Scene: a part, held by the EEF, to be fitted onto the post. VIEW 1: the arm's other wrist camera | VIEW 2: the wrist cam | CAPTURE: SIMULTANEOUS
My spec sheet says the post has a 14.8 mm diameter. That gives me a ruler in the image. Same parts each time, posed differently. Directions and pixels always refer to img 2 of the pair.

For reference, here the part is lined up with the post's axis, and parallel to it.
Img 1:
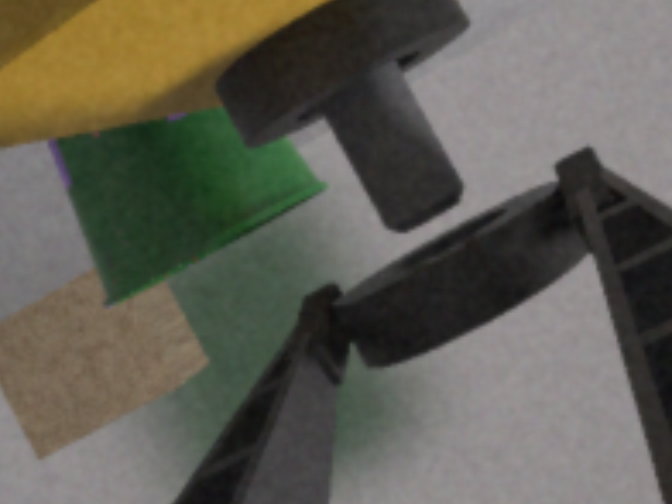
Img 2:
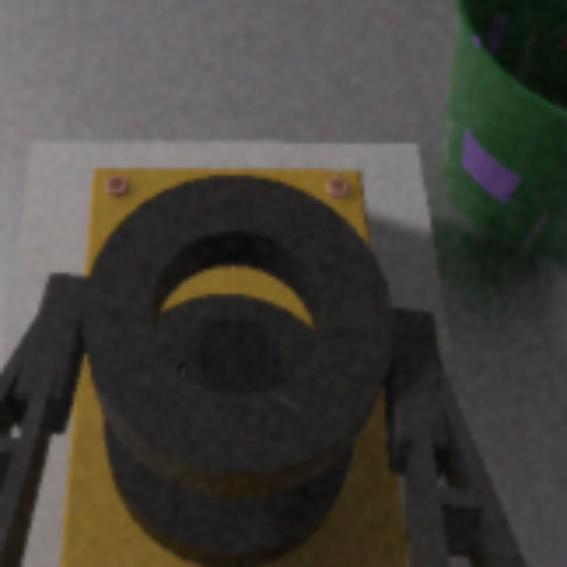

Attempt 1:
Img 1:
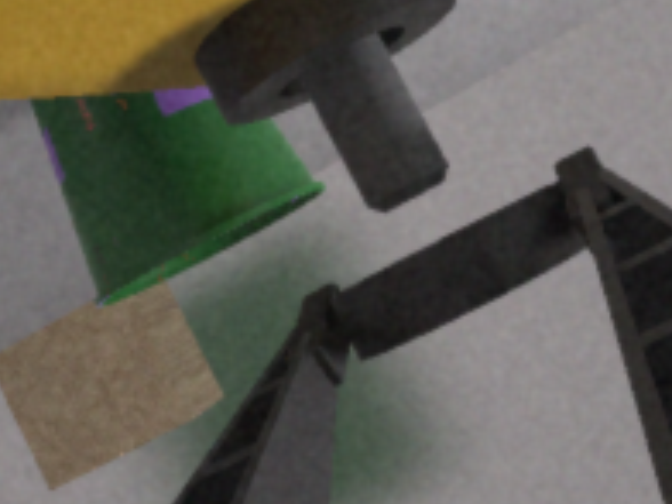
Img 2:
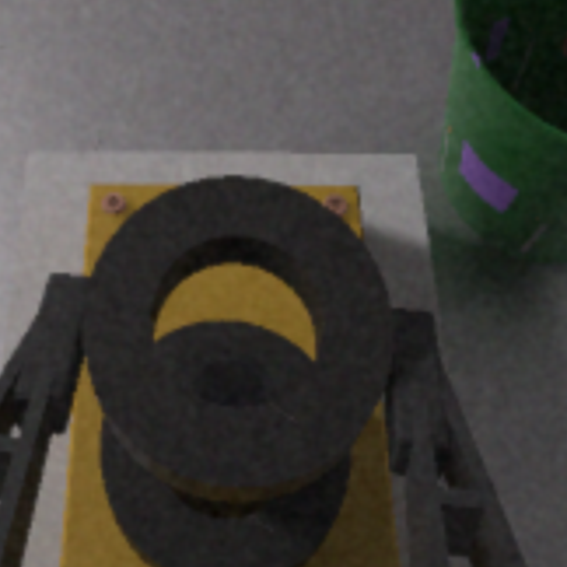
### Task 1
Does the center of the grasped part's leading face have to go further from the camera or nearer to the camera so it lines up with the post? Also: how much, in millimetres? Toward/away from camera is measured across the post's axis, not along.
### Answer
nearer, 5 mm
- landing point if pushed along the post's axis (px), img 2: (232, 361)

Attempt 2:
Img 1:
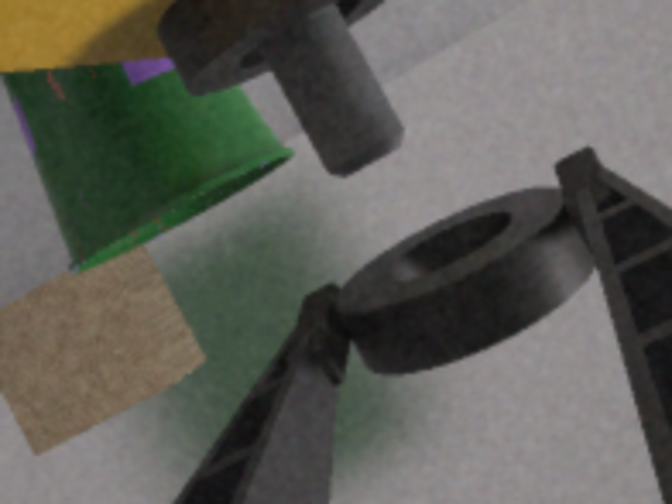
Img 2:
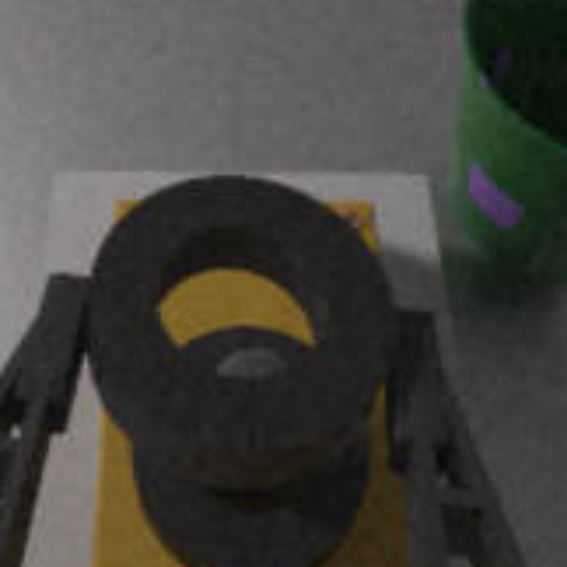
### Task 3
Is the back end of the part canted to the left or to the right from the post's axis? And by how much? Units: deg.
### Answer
right, 4.0 deg
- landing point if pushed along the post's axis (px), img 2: (229, 385)

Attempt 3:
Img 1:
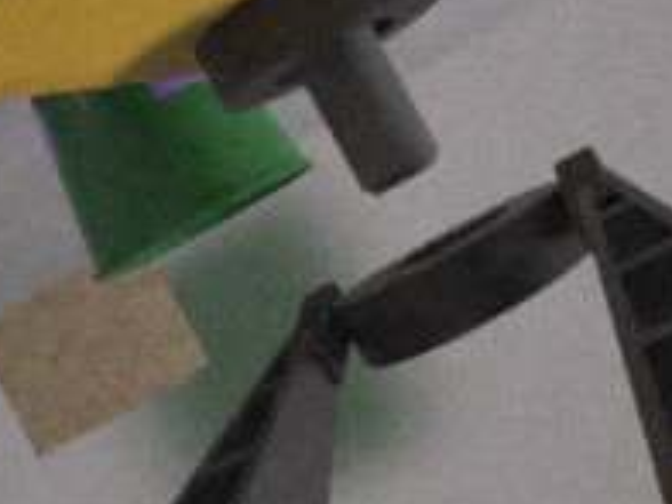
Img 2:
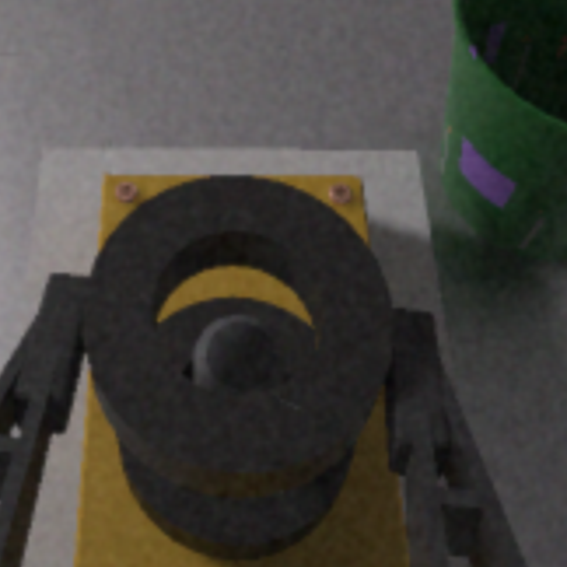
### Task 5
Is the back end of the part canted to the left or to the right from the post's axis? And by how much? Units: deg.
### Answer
0.0 deg
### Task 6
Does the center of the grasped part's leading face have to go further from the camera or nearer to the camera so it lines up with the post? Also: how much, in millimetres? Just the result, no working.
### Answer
further, 3 mm
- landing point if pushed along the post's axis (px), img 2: (232, 372)

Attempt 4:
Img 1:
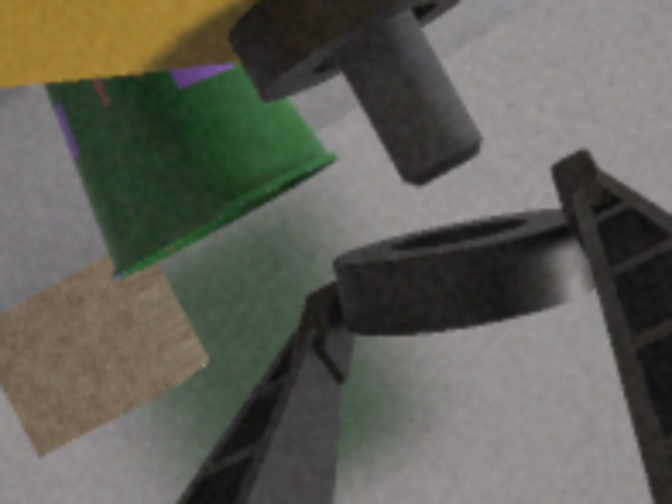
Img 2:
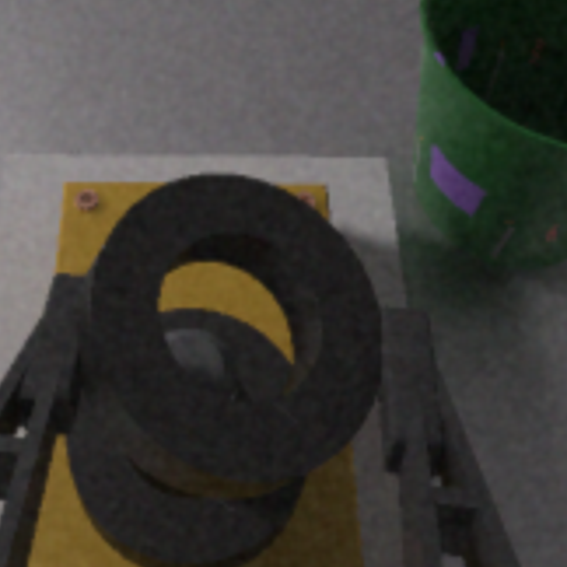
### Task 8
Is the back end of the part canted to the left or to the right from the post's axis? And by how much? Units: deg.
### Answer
right, 17.2 deg
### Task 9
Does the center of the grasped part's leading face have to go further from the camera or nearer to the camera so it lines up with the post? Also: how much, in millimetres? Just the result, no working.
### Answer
nearer, 1 mm
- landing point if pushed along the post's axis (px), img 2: (215, 365)
